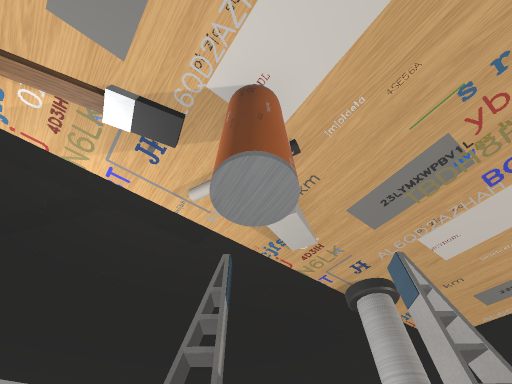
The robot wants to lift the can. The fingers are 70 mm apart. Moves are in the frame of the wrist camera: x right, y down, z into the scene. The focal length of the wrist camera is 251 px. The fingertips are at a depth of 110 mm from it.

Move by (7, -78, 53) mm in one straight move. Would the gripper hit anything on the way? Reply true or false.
true

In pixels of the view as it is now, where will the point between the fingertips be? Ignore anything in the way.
(303, 118)

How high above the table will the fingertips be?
91 mm

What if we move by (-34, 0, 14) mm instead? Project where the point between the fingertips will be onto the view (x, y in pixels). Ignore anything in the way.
(236, 253)

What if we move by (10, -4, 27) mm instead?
(319, 239)

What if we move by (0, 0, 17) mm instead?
(303, 251)

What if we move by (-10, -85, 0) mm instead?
(288, 67)

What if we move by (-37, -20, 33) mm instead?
(234, 210)

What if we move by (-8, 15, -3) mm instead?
(294, 297)

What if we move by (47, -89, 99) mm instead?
(341, 121)

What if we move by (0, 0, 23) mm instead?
(301, 249)
